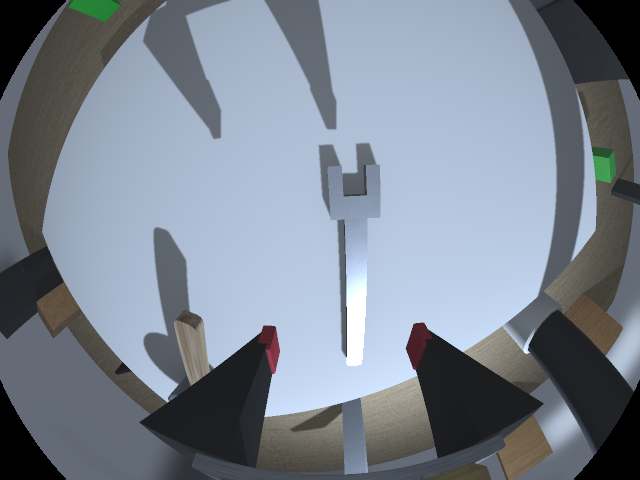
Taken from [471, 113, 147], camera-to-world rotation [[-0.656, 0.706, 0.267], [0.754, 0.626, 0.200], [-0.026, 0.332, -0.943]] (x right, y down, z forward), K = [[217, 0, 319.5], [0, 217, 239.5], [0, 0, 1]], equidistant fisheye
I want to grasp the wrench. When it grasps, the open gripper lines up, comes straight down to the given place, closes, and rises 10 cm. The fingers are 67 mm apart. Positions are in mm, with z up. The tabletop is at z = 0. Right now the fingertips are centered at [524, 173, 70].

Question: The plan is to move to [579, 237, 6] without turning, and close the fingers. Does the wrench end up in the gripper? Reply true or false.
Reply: true

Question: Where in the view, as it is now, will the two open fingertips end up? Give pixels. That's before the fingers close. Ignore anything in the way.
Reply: [312, 352] and [381, 350]

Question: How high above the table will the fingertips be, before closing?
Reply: 6 mm

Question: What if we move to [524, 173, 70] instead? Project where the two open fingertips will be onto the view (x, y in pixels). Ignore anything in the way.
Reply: [276, 339] and [408, 336]

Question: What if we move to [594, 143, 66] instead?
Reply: [189, 354] and [282, 370]
